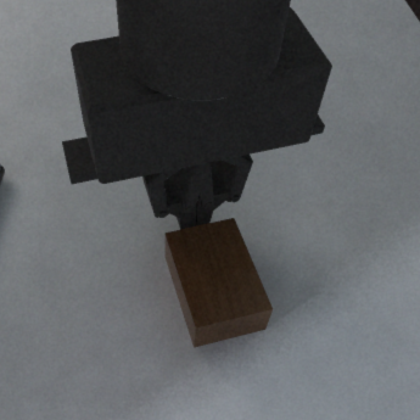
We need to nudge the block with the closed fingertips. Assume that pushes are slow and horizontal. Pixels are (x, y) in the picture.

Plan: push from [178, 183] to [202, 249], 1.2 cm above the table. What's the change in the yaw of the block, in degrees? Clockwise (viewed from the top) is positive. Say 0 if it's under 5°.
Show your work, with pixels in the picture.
In the picture, it goes mostly down.
The center of mass is at [214, 280].
The push's line passes through the center of mass.
Pushing down, through the center of mass, slides it with almost no turn.
Answer: 0
